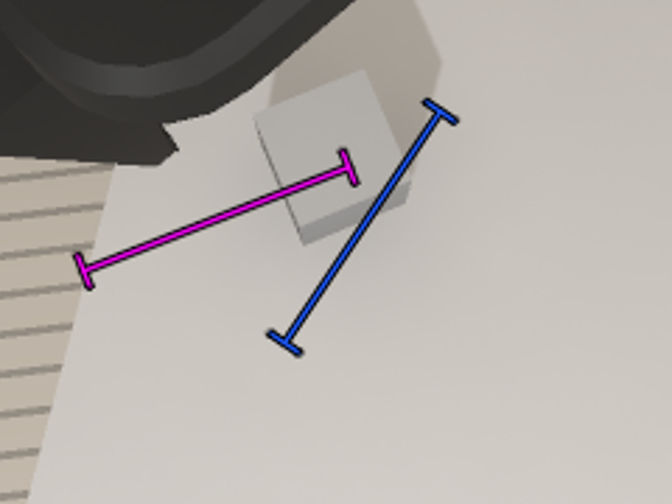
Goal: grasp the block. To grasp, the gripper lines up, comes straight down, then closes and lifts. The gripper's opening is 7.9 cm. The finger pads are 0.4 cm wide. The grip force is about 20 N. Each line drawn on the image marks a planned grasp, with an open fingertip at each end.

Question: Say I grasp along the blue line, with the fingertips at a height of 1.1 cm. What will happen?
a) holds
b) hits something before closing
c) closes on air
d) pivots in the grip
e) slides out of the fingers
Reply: e
